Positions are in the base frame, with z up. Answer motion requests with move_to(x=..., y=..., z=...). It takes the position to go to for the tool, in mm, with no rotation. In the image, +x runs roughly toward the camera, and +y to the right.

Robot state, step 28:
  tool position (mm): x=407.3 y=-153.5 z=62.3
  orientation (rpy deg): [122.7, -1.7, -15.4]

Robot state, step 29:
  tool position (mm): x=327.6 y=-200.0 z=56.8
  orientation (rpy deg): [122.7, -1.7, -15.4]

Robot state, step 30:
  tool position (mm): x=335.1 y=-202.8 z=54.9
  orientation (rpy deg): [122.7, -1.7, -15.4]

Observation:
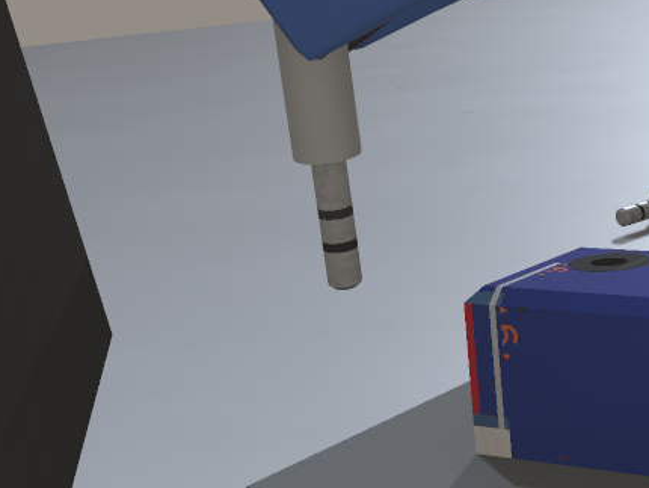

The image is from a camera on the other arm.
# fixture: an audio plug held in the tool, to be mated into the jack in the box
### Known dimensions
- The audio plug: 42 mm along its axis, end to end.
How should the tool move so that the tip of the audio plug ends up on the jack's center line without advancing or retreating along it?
move_to(x=326.7, y=-174.4, z=54.9)

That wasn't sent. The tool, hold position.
move_to(x=335.1, y=-202.8, z=54.9)

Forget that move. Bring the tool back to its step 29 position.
move_to(x=327.6, y=-200.0, z=56.8)
